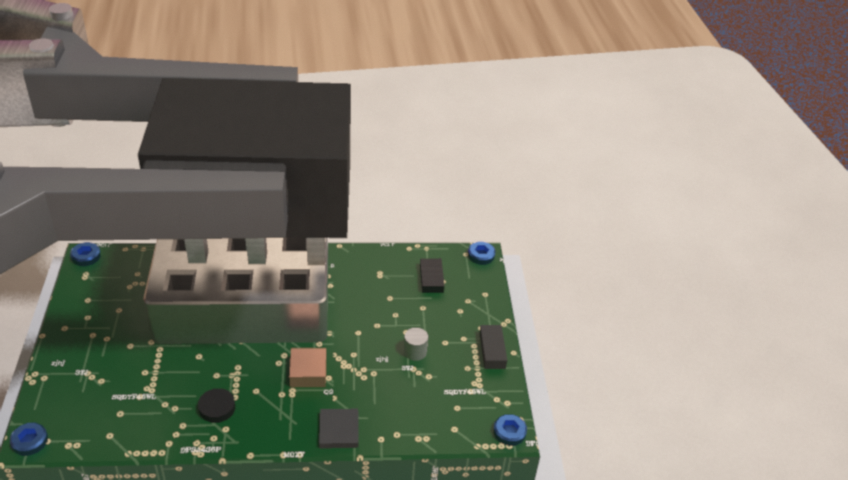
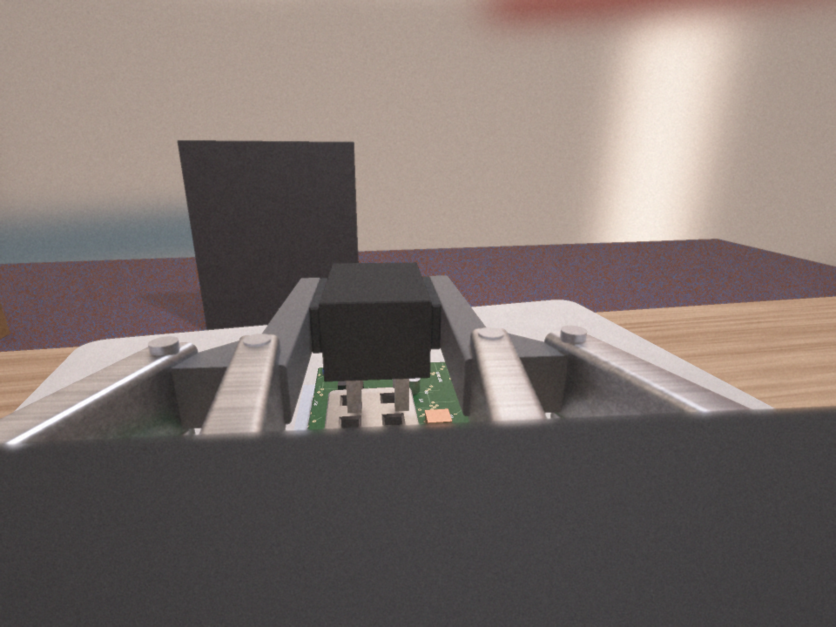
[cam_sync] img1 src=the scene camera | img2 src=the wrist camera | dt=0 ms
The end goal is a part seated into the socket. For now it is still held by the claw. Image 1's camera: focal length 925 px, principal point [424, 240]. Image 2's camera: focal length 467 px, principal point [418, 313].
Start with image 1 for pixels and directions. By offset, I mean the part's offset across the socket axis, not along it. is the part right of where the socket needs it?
yes
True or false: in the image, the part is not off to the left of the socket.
True
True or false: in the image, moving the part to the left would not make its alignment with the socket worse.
True
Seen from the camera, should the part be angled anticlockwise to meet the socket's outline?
Yes
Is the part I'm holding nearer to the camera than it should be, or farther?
It's nearer than it should be.
